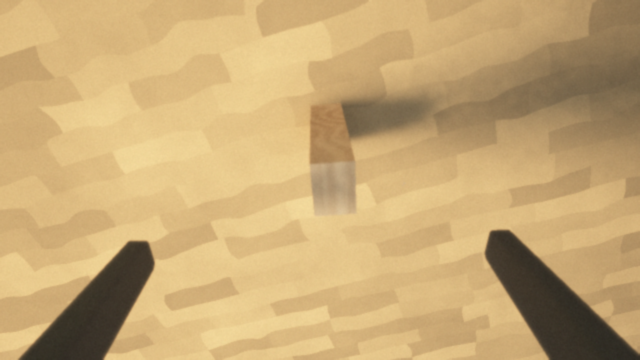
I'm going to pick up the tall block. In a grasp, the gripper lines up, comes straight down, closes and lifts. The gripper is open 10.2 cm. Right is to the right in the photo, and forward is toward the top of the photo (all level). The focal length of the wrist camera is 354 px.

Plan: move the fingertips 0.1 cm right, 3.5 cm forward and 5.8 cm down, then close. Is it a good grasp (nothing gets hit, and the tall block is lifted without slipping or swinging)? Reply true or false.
false

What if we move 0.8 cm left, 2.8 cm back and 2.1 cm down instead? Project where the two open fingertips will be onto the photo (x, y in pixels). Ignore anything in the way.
[167, 274] and [427, 266]

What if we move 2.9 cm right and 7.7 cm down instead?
[272, 151] and [476, 145]

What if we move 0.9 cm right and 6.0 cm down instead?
[225, 166] and [448, 159]

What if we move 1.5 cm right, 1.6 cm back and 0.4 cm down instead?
[212, 283] and [516, 274]

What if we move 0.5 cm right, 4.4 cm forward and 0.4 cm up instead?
[125, 117] and [558, 105]

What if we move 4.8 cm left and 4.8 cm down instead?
[82, 180] and [324, 173]

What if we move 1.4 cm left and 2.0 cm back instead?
[124, 301] and [432, 292]
